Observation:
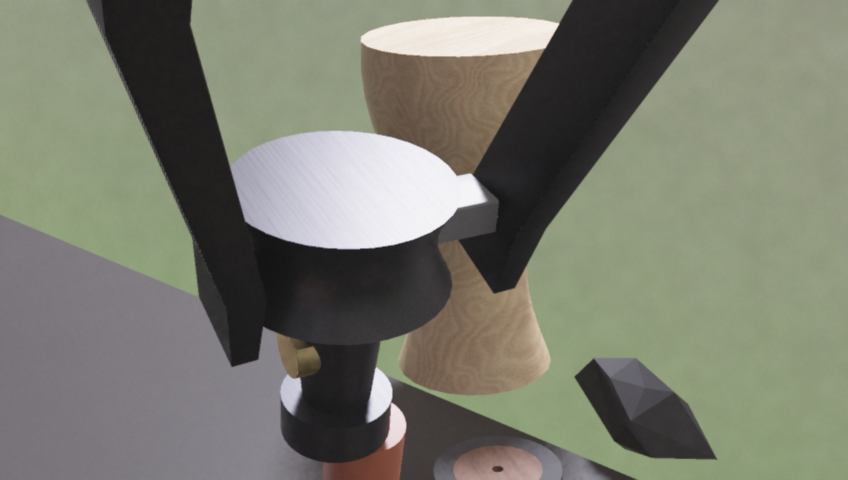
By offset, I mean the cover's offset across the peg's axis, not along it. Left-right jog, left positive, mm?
-5.9 mm

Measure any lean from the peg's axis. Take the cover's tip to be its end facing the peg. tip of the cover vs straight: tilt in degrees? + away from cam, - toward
-4°

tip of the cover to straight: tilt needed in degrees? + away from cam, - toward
+4°

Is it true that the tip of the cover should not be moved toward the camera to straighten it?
Yes

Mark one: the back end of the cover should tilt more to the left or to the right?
right

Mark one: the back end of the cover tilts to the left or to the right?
left

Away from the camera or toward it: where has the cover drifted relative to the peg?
Toward it

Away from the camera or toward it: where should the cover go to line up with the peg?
Away from it
